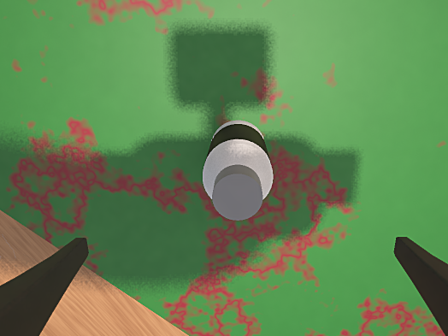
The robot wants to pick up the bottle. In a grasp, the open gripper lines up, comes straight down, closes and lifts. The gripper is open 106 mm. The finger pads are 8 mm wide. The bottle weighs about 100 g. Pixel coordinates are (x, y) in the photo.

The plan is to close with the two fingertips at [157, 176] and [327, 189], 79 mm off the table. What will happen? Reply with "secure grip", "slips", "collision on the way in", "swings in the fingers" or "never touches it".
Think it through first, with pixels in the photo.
Way in: clear.
The fingers overlap it by 26 mm from their tips.
Width at the pads: 38 mm
Once gripped, the pads press on it about 30° from head-on.
Weight: about 100 g
Center of mass: [237, 164], 1 mm horizontally from the middle of where it's gripped
The pads can hold that.
Answer: secure grip
